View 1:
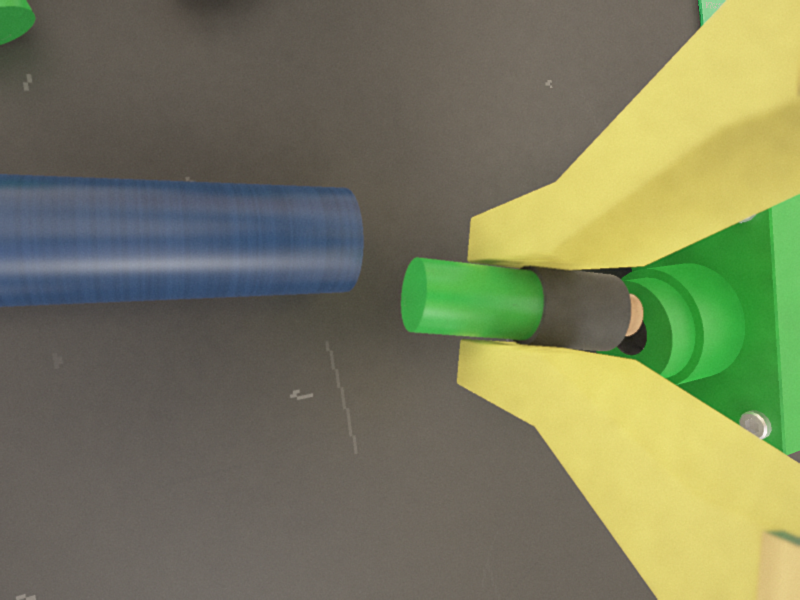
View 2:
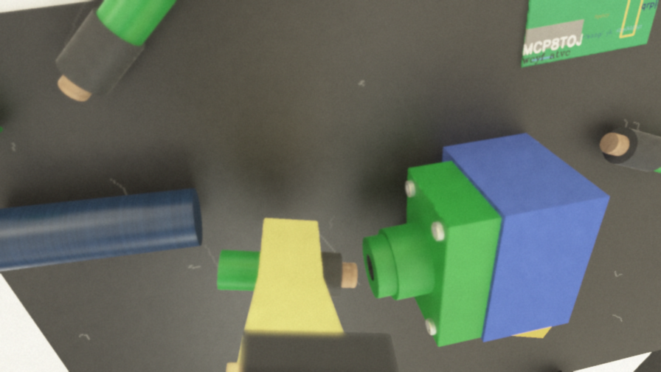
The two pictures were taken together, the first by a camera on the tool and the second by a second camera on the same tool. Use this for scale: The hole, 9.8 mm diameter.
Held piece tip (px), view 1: [628, 315]
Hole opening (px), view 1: [628, 332]
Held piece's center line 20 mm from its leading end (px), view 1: [543, 306]
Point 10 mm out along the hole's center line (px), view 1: [594, 339]
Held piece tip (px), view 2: [355, 275]
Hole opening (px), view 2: [370, 267]
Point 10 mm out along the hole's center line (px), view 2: [344, 272]
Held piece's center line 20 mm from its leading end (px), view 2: [298, 272]
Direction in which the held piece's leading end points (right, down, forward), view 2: [0.99, 0.07, 0.13]
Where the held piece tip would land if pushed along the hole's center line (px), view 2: [375, 271]
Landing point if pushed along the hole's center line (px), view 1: [654, 310]
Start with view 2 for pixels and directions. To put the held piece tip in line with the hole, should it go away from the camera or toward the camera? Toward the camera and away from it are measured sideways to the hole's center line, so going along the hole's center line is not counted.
Away
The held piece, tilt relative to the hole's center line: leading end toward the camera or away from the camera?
Away
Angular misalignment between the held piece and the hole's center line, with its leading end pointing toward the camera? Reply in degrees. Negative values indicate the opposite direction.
-3
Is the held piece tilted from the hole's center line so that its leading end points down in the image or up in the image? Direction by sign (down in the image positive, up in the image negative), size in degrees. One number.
13
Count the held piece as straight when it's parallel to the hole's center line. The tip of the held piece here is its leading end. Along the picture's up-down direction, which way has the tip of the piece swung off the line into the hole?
Downward
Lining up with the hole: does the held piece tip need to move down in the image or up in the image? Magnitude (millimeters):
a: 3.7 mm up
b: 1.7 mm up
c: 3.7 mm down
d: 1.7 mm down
b
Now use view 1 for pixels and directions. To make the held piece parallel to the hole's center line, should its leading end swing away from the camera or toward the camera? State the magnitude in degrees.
5° away
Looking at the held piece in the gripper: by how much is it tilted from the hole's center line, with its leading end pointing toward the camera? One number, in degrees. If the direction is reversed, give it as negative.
5
